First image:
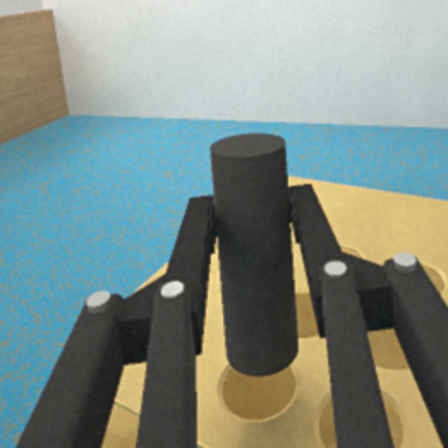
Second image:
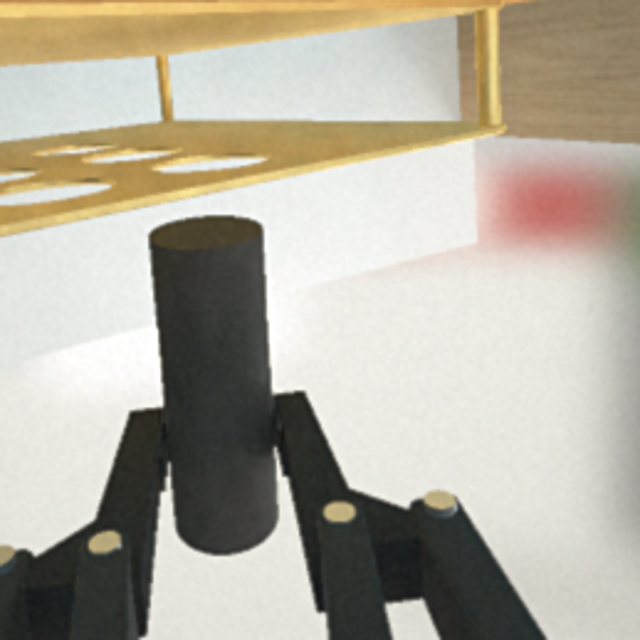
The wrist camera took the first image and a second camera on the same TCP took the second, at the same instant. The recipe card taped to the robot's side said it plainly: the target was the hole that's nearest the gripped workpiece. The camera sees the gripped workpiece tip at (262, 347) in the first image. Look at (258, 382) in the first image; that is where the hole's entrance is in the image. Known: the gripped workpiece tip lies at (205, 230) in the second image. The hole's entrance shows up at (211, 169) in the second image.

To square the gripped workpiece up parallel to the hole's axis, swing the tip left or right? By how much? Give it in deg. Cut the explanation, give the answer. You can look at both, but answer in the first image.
2° right
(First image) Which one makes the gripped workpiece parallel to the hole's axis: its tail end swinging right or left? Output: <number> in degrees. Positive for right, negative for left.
-2
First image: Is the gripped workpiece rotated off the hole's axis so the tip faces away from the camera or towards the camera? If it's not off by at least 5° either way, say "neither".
neither
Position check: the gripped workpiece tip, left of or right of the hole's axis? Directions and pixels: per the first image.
right
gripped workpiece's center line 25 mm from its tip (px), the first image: (256, 270)
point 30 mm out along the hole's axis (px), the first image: (249, 295)
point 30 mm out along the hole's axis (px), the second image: (225, 318)
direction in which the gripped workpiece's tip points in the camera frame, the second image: [-0.05, -0.97, -0.22]
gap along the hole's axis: 11.9 mm
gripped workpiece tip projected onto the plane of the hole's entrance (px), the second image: (200, 170)
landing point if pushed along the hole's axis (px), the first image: (265, 381)
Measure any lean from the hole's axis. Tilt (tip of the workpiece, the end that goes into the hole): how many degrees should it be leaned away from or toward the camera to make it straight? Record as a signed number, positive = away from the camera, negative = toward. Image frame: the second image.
4°
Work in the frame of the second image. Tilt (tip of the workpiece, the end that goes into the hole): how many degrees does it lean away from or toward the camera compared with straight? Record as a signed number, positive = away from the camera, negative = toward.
-4°
